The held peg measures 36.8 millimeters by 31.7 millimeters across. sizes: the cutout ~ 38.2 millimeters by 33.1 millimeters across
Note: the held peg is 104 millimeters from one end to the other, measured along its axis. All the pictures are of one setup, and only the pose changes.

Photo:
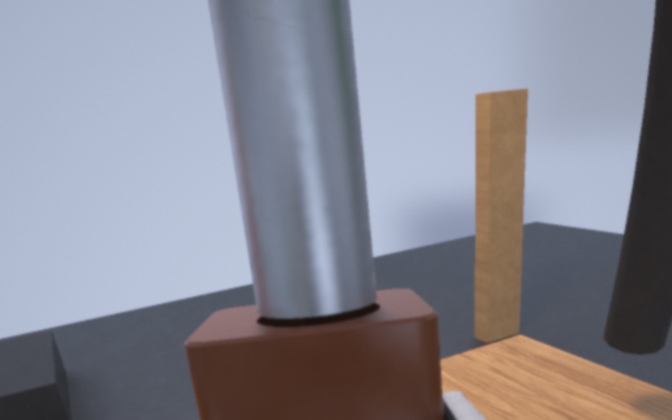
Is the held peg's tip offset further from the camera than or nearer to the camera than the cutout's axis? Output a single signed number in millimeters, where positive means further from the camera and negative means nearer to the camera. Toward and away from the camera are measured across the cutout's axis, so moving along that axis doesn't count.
0.0
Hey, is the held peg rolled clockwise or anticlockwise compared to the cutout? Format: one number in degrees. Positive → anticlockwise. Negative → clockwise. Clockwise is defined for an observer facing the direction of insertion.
0
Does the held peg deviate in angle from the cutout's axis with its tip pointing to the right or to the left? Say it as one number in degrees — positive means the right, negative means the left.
0
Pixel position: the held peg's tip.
[317, 304]
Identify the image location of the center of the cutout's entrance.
[318, 312]

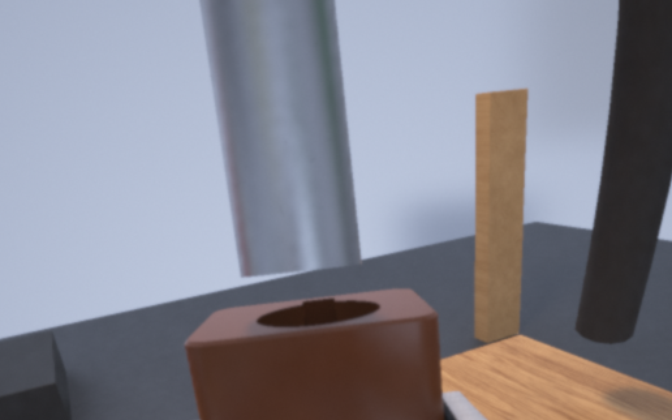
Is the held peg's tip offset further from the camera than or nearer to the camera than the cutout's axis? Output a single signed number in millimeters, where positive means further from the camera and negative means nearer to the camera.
1.5
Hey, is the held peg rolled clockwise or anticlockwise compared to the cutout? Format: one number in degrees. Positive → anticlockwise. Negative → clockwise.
2
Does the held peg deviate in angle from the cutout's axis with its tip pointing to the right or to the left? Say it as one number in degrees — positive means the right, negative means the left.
0
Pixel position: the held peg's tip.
[301, 270]
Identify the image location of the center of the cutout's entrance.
[318, 312]

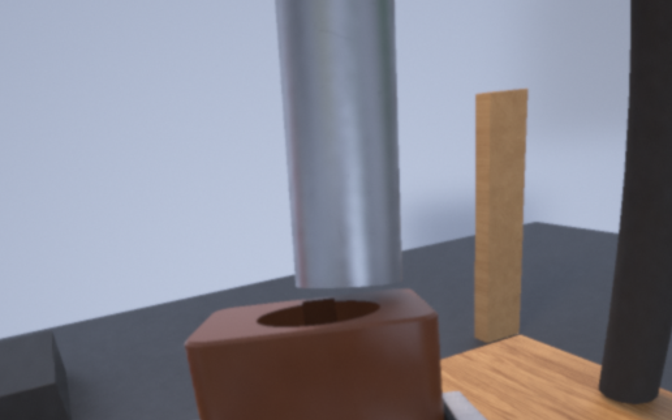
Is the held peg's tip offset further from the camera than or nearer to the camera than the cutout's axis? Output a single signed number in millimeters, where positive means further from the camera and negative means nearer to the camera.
20.3
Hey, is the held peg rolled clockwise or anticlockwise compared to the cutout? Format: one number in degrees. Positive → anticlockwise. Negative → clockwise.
2
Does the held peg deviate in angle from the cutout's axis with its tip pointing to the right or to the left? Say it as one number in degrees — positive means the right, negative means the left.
-3
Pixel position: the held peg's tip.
[349, 283]
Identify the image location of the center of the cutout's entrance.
[318, 312]

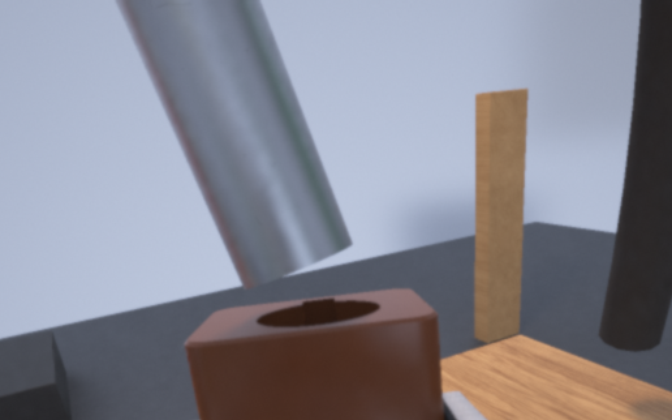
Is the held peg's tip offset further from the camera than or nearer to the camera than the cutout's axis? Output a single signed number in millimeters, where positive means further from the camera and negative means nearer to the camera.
6.6
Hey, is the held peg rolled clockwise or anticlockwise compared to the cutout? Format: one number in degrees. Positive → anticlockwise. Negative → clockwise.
-3
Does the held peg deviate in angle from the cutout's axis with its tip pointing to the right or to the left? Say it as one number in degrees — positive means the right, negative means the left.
15
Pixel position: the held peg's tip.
[298, 266]
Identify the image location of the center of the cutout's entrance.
[318, 312]

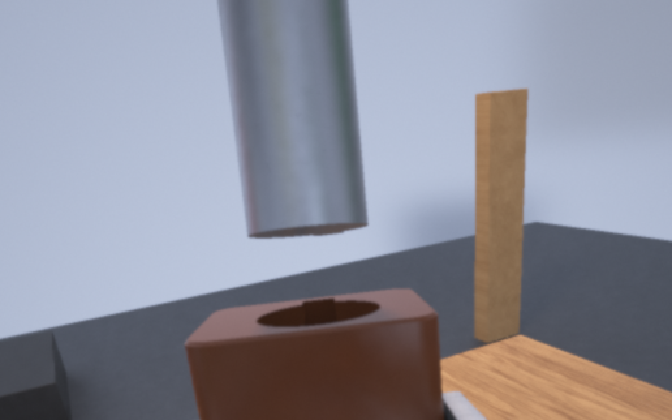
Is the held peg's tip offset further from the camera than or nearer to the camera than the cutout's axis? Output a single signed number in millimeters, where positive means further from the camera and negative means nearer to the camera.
5.3
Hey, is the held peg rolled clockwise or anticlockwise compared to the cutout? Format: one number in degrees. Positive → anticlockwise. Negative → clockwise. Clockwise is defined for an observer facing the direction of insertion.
-16
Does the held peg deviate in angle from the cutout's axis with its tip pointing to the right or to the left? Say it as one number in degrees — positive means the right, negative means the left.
-1
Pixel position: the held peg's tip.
[308, 231]
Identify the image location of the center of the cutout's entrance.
[318, 312]

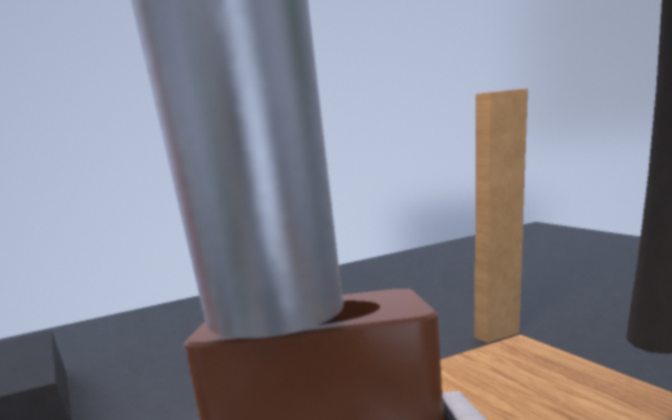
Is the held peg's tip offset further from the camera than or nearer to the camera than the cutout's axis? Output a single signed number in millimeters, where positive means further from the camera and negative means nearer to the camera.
-17.9
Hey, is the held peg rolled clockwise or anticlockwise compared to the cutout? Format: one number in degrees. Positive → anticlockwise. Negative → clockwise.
22
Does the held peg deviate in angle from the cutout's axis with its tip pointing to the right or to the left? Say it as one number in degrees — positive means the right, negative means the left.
1
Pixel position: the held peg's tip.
[275, 311]
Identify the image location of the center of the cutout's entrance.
[318, 312]

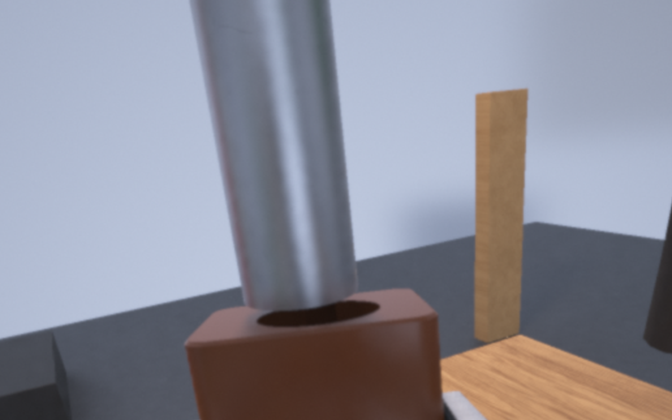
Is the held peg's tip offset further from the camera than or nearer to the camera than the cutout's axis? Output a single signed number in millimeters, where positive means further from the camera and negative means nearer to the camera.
8.4
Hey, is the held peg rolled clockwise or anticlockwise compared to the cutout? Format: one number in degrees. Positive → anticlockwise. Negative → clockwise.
-14
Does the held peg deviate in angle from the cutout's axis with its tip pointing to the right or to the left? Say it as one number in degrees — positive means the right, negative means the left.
0
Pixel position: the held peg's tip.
[301, 293]
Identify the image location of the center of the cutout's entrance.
[318, 312]
